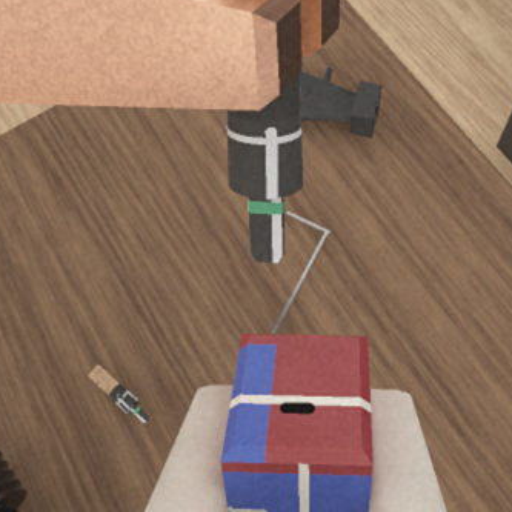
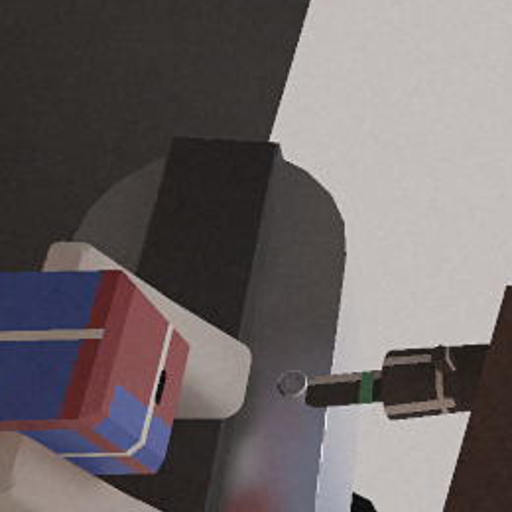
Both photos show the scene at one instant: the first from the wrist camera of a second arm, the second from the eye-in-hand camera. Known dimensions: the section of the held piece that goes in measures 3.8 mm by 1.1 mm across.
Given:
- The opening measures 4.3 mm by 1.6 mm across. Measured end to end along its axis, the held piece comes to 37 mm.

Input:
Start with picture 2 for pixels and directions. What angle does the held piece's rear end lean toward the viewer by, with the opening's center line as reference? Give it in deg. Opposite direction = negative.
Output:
8
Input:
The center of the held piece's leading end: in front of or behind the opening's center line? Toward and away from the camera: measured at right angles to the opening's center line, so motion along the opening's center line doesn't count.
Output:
in front
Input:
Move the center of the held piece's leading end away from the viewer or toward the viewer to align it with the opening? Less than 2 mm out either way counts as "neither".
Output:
away
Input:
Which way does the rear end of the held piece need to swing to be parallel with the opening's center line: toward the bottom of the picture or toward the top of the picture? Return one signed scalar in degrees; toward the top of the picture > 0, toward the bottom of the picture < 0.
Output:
-4
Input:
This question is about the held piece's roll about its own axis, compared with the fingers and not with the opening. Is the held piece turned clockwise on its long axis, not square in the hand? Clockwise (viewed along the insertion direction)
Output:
no
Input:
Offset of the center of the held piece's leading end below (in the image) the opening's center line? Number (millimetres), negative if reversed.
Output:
1.1
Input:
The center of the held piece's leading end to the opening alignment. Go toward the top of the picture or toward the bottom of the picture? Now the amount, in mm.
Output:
up, 1.1 mm
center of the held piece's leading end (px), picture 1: (267,260)
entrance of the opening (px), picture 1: (297,407)
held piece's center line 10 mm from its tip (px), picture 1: (265,180)
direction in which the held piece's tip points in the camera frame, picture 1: [-0.02, 0.91, 0.41]
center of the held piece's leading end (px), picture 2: (307,392)
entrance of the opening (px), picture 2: (160,387)
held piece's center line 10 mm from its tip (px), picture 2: (394,384)
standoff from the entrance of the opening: 19.2 mm
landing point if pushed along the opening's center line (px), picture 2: (134,397)
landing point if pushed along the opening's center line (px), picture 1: (273,371)
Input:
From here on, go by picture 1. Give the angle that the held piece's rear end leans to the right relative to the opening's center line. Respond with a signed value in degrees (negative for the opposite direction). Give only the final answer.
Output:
1
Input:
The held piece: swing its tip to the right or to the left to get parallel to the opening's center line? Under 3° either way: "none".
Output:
none
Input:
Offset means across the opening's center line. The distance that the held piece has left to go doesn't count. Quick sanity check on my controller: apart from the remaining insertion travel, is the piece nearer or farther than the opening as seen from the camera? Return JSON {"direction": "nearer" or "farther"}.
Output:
{"direction": "farther"}
